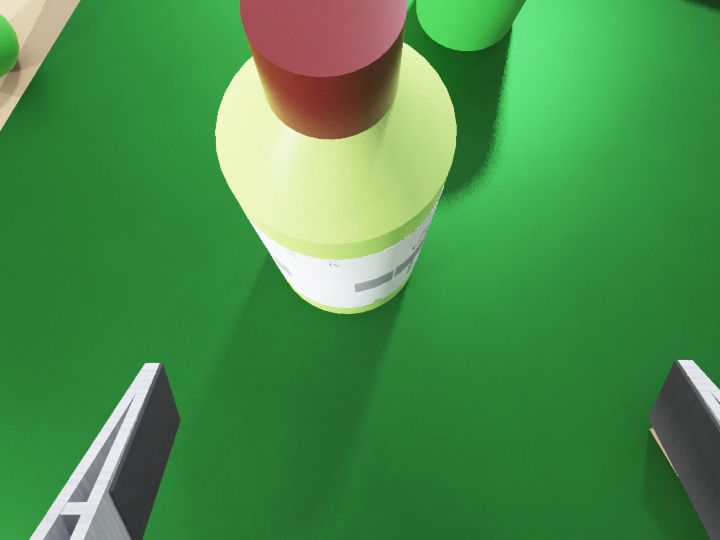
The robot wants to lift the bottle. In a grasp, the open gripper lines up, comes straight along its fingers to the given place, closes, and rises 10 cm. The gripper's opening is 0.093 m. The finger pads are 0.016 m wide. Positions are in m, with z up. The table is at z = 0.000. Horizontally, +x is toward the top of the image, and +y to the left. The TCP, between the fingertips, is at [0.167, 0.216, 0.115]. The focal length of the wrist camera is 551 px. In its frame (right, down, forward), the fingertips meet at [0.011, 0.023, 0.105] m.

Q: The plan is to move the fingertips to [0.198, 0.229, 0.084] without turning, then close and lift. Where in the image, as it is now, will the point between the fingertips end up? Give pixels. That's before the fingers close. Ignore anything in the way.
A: [349, 273]

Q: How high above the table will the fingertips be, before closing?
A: 0.084 m

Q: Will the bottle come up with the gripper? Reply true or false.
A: false

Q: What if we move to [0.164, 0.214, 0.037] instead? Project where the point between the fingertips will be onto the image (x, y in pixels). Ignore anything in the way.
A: [398, 407]

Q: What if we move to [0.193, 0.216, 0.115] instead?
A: [412, 261]

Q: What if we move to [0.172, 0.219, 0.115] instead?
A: [400, 365]

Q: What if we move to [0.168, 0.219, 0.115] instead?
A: [399, 387]

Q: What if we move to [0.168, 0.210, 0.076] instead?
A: [424, 393]

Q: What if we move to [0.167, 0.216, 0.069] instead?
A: [400, 395]

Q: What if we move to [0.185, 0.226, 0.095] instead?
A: [364, 317]
